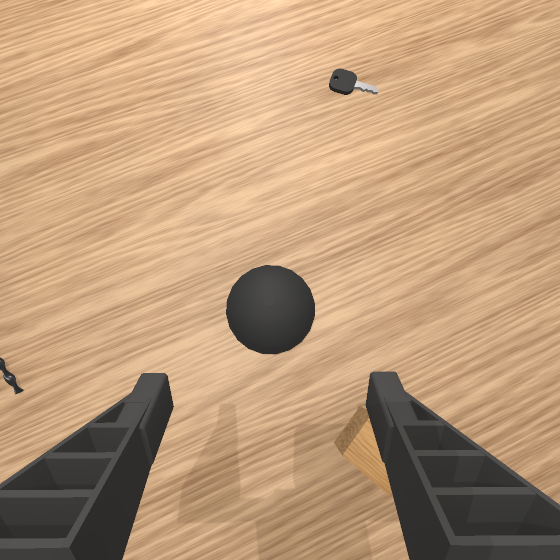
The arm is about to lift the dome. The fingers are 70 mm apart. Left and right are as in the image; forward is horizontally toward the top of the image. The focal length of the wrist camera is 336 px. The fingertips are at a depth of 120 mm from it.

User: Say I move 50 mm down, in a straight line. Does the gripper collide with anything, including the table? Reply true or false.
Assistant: false
